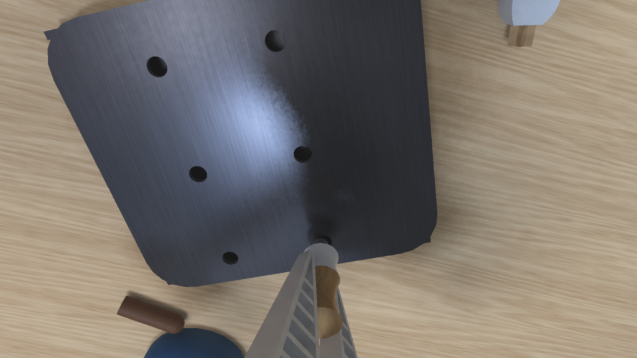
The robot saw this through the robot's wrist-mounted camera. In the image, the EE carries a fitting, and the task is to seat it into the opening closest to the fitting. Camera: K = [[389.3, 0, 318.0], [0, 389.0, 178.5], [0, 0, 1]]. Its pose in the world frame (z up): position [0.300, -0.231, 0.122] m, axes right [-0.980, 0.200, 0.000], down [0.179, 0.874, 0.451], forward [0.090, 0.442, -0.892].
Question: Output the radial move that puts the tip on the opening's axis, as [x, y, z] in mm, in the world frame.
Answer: [-1.5, 0.8, 0.0]
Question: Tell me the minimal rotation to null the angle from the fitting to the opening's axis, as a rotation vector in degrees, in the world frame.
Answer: [0, 0, 0]
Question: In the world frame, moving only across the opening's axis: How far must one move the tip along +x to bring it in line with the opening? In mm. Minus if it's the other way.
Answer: -1.5
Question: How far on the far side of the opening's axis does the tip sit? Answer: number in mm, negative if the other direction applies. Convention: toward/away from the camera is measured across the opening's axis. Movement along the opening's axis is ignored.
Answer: -0.5
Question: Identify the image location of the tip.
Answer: (320, 243)
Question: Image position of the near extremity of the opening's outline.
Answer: (323, 235)
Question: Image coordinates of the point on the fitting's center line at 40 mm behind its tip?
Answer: (320, 309)
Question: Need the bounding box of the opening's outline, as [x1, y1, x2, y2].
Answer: [315, 235, 332, 249]
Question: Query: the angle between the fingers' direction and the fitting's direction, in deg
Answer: 0 degrees
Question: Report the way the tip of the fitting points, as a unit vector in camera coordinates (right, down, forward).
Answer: [0.00, -0.45, 0.89]
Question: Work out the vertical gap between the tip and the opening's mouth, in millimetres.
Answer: 1.7 mm
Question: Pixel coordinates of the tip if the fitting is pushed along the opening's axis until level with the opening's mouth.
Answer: (320, 241)
